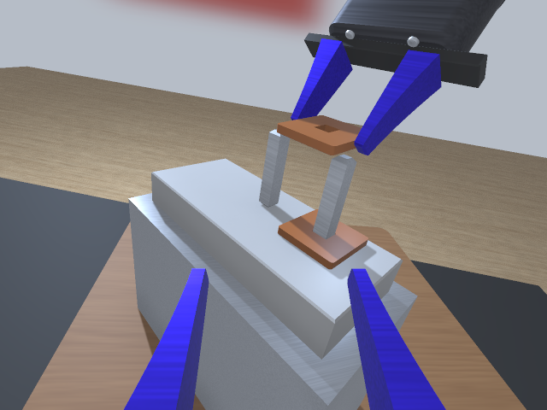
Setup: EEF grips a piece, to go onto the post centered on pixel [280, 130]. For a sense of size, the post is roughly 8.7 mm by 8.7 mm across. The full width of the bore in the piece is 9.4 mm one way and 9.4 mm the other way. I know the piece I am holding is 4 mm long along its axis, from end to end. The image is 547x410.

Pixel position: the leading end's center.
(325, 137)

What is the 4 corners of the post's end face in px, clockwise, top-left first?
(274, 129), (280, 128), (286, 131), (280, 131)

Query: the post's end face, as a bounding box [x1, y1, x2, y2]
[274, 128, 286, 131]

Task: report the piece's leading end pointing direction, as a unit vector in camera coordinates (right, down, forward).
[-0.08, 0.86, 0.51]

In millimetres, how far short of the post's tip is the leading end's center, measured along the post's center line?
4.3 mm

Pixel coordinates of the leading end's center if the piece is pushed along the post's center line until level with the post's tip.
(323, 145)

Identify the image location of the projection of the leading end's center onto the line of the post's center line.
(281, 122)

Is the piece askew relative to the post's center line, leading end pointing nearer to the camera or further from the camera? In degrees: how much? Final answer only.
further, 3°

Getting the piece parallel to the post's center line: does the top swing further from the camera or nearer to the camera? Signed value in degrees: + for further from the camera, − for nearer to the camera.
3

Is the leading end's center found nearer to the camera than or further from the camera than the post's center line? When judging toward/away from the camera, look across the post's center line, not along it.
nearer

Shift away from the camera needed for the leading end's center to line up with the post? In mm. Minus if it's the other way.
13.5

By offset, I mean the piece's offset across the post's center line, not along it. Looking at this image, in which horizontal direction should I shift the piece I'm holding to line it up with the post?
To the left.

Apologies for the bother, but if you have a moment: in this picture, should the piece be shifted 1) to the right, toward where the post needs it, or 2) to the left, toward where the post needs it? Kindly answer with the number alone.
2

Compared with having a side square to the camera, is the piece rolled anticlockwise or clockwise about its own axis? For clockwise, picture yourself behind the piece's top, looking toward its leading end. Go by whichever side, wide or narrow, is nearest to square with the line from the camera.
clockwise

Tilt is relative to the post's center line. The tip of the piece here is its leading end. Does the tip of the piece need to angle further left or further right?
Further left
